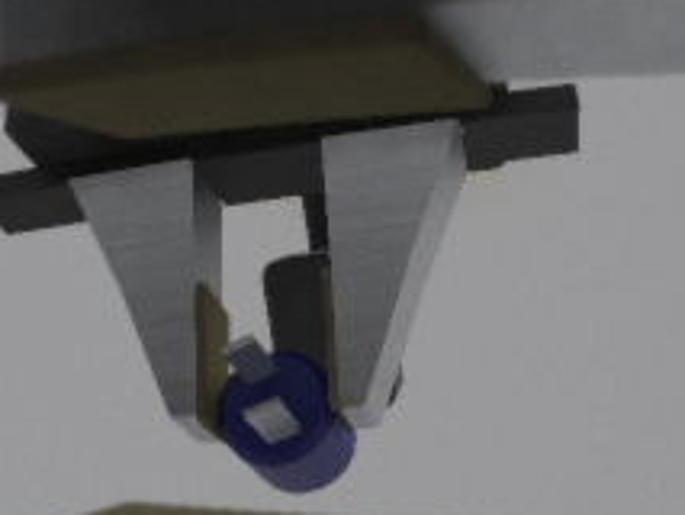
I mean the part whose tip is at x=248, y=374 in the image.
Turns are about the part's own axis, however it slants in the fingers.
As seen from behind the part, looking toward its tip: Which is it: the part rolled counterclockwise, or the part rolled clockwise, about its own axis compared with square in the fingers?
clockwise
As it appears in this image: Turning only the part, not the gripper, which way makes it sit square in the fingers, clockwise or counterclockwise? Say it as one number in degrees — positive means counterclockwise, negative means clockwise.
-18.2
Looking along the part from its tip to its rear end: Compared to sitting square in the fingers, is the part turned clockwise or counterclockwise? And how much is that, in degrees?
counterclockwise, 18.2°
